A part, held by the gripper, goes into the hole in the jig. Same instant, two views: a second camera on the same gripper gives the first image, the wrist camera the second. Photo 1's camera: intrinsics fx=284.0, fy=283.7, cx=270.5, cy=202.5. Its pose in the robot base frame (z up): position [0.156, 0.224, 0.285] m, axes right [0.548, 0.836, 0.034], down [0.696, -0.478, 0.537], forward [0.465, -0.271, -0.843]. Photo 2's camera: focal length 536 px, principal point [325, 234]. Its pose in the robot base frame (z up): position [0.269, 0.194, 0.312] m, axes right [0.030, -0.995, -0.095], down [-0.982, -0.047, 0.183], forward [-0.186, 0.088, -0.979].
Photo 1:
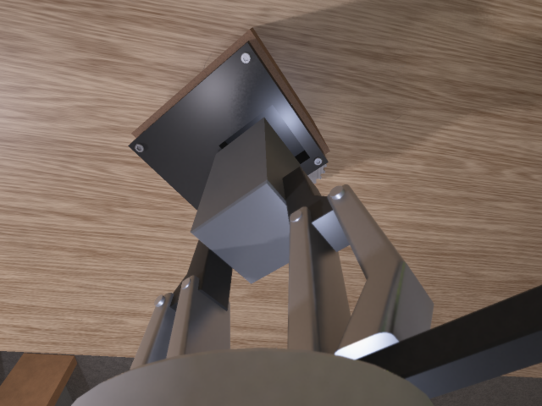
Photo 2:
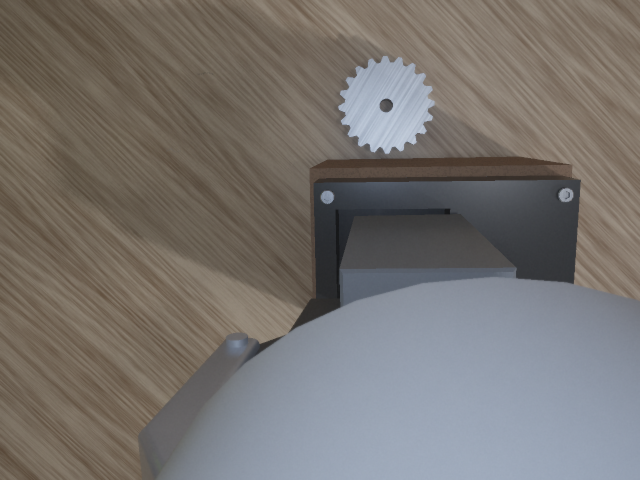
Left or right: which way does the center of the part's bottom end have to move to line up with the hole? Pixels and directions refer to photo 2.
Left

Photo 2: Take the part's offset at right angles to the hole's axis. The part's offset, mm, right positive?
6 mm

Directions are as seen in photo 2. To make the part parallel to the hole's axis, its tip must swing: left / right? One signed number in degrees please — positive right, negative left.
0

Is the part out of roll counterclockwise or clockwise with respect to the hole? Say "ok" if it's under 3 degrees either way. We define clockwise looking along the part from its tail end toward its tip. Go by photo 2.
ok
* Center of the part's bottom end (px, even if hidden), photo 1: [258, 158]
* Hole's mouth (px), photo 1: [265, 151]
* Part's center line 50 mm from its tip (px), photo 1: [258, 197]
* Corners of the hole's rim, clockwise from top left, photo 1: [218, 145], [272, 104], [310, 157], [259, 191]
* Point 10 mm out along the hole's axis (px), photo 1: [265, 157]
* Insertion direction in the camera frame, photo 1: [-0.03, -0.54, 0.84]
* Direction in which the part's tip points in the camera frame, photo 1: [-0.03, -0.54, 0.84]
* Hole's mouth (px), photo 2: [392, 264]
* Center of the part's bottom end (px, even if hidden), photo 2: [407, 265]
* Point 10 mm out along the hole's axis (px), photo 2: [392, 270]
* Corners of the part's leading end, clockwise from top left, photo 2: [356, 217], [458, 215], [456, 312], [358, 312]
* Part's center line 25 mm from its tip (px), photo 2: [411, 283]
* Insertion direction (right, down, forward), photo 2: [0.09, -0.18, 0.98]
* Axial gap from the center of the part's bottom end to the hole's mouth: 3 mm
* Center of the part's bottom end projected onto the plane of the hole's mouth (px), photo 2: [406, 263]
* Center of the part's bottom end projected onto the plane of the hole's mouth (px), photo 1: [258, 156]

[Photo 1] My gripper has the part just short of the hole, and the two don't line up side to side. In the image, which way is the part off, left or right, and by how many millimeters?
Left, 5 mm

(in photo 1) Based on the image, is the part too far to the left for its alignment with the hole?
Yes
